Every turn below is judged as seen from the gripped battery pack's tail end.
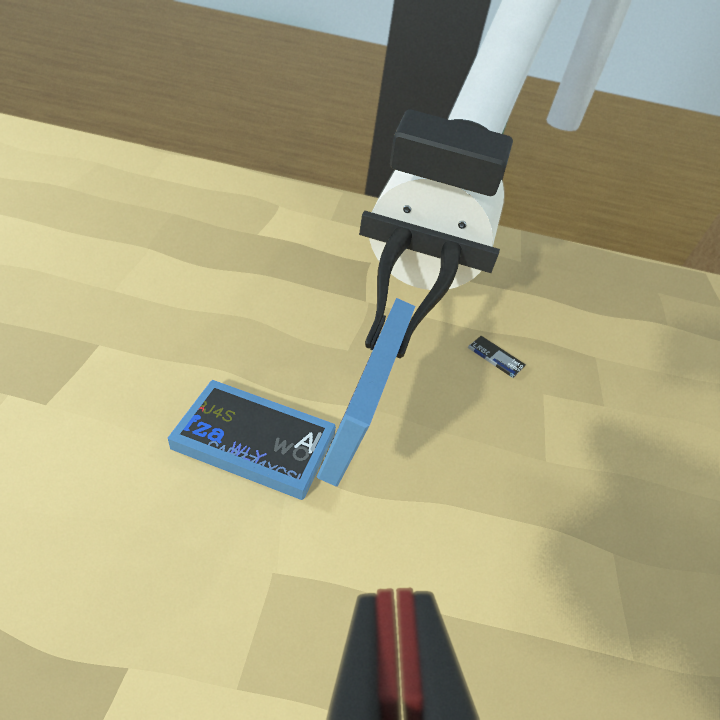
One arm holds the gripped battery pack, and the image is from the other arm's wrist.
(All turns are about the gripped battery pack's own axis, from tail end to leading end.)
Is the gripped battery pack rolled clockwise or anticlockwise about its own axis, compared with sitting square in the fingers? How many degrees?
8.7° anticlockwise
